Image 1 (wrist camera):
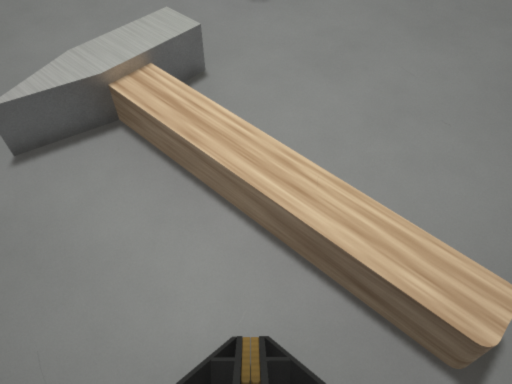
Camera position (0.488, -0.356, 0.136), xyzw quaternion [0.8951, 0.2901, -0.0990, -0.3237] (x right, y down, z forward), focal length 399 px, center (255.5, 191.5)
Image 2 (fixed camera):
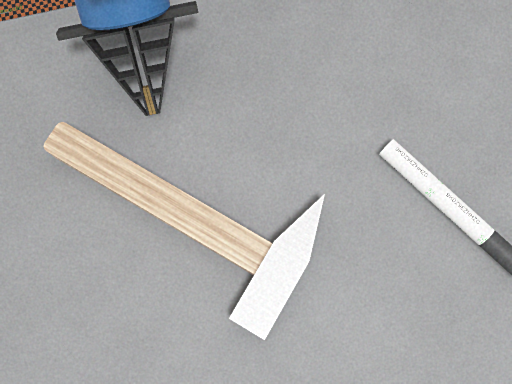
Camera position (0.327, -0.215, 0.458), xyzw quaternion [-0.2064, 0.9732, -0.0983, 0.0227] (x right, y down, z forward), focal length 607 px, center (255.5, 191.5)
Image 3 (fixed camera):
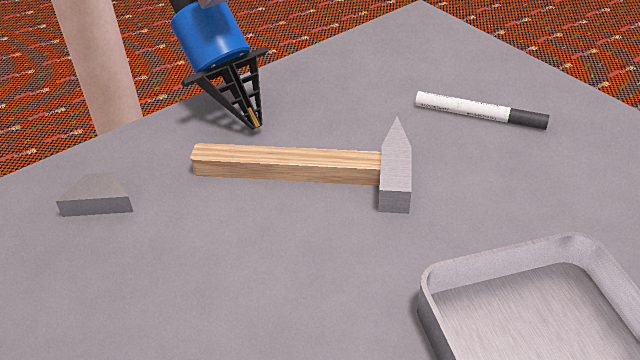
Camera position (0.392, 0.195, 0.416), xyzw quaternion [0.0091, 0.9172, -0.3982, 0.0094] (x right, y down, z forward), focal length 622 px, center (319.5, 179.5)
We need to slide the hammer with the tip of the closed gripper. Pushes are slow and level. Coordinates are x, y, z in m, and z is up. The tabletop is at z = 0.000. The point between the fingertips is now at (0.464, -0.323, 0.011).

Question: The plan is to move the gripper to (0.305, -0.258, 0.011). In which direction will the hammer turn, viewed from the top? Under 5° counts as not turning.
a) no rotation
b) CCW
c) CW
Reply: c

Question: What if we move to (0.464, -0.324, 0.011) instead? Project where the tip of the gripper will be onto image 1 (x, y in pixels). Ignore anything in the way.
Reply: (247, 349)

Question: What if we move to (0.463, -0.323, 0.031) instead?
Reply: (248, 319)

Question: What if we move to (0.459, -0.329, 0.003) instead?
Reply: (226, 364)
